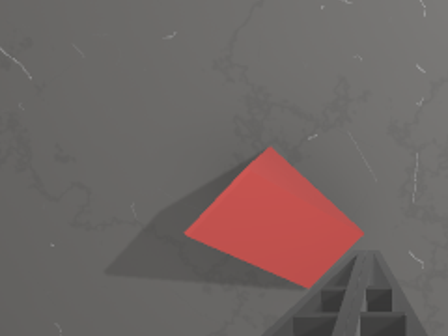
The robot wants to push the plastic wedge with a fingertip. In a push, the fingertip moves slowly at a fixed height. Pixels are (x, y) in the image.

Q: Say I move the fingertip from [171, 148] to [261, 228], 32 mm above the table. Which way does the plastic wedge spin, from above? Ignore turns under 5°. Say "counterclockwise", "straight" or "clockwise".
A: straight
